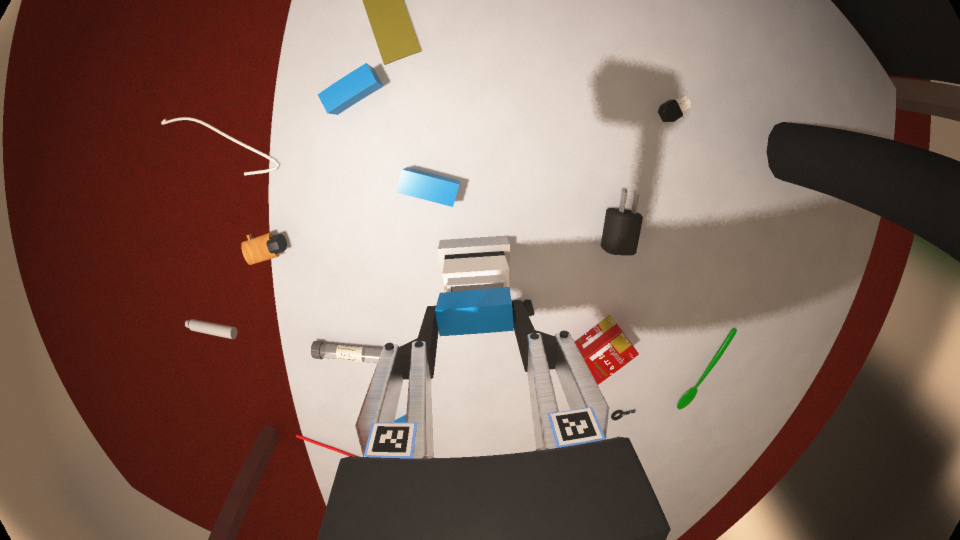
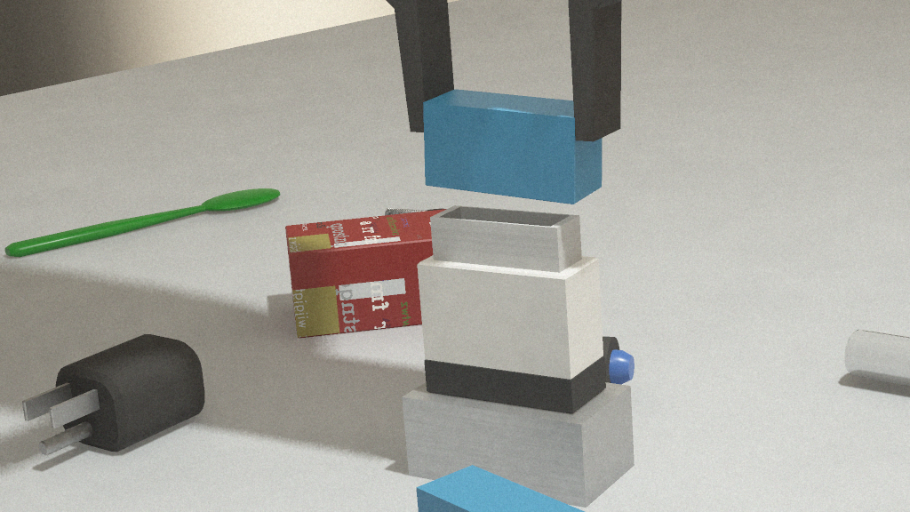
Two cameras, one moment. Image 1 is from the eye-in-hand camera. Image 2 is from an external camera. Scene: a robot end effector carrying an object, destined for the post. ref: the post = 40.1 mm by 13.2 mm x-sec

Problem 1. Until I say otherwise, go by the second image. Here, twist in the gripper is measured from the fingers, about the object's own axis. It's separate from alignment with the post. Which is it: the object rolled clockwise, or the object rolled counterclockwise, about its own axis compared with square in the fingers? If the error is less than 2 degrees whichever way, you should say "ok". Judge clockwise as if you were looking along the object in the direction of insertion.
counterclockwise
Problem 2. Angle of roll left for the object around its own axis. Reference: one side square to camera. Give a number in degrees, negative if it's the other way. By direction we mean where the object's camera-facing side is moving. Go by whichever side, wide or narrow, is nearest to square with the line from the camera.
26
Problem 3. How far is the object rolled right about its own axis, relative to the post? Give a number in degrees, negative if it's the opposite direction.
3
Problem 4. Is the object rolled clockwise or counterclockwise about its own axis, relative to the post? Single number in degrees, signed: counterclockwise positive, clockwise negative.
3
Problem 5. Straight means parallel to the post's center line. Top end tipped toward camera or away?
toward
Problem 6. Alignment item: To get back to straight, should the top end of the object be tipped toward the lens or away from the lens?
The top end should be tipped 2° away from the lens.
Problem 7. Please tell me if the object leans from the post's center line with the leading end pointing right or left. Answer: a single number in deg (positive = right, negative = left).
-3
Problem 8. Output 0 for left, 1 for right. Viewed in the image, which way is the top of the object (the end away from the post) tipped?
1
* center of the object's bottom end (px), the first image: (475, 302)
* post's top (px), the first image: (477, 292)
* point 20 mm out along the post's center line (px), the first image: (478, 306)
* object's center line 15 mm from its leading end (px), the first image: (475, 313)
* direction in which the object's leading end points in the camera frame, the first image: [0.02, -0.38, 0.92]
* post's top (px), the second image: (504, 216)
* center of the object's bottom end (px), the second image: (512, 186)
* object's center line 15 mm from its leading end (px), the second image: (512, 134)
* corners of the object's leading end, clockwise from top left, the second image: (425, 185), (456, 169), (601, 187), (574, 205)
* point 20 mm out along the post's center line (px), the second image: (499, 145)
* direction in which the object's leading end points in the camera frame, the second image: [0.02, 0.95, 0.31]
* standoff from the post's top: 8 mm
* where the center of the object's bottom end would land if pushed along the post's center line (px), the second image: (514, 213)
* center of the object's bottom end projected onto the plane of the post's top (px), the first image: (475, 296)
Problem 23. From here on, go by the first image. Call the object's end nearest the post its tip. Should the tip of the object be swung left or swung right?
It should be swung left.
